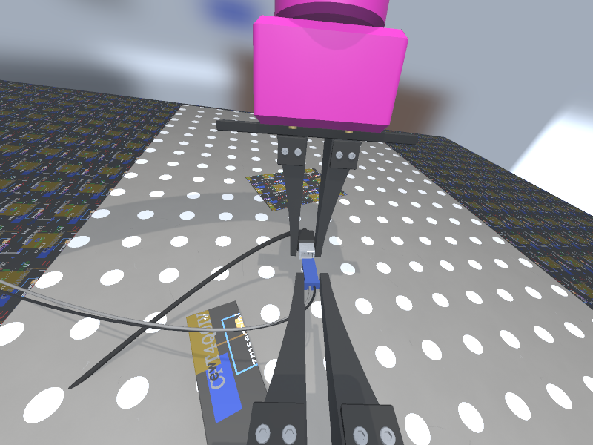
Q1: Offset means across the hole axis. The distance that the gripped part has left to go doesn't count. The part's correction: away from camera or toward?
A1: Away from the camera.
